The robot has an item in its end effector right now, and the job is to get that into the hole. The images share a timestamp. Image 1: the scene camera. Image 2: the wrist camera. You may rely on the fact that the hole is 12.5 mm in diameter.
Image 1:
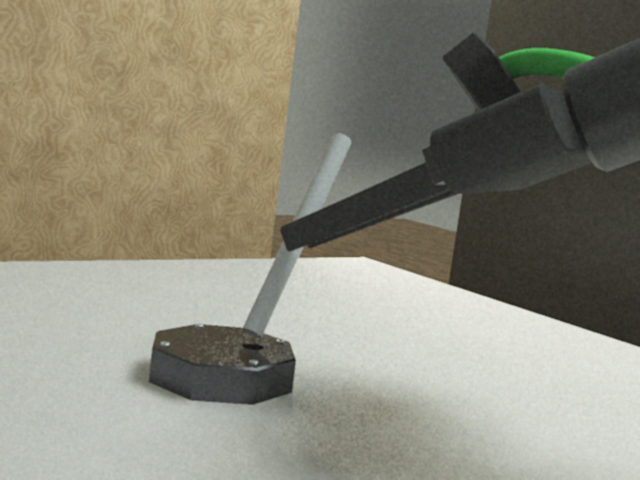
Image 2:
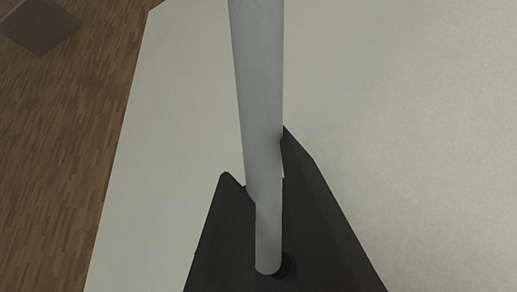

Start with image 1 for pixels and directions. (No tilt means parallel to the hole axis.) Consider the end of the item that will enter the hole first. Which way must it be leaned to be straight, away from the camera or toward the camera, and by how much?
Away from the camera, 30°

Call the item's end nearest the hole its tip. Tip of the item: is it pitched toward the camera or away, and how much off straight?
Toward, 30°

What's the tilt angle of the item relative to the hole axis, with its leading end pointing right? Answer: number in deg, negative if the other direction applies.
-18

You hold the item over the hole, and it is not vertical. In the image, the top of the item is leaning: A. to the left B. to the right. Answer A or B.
B
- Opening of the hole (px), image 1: (253, 346)
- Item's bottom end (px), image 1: (251, 333)
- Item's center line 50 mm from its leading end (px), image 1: (287, 256)
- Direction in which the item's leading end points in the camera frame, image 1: [-0.38, 0.85, -0.36]
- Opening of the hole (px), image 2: (279, 265)
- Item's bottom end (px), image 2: (267, 261)
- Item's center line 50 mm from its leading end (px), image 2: (264, 193)
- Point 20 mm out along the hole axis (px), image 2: (254, 255)
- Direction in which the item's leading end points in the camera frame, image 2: [0.04, 0.69, 0.73]
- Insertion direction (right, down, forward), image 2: [0.57, 0.43, 0.70]
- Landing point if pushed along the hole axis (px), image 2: (276, 265)
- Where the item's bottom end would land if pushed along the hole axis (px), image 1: (250, 346)
